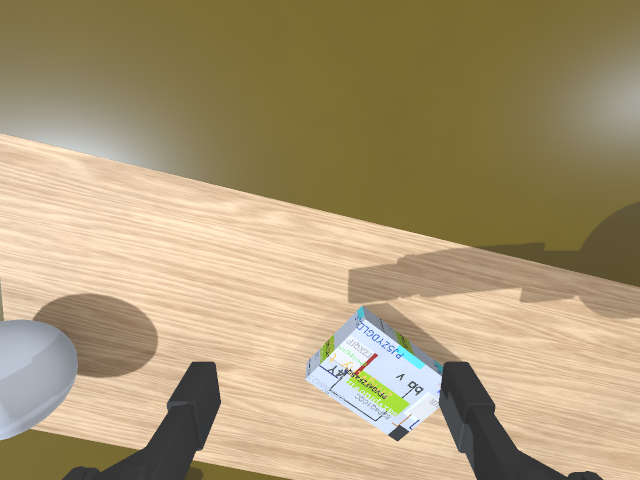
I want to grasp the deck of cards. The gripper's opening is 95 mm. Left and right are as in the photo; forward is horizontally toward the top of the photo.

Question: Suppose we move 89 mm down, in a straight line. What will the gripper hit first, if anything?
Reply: The table

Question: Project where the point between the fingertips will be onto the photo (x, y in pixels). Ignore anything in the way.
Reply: (327, 288)

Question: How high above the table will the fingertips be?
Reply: -16 mm

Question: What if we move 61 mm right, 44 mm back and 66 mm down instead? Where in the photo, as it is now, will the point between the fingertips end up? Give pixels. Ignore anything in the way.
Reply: (418, 365)

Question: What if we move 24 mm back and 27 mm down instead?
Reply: (328, 381)

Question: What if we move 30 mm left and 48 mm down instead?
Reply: (275, 320)

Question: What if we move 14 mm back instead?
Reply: (328, 409)

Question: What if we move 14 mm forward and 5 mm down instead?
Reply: (328, 349)

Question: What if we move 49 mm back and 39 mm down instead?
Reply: (327, 400)

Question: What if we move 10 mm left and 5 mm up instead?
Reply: (303, 392)
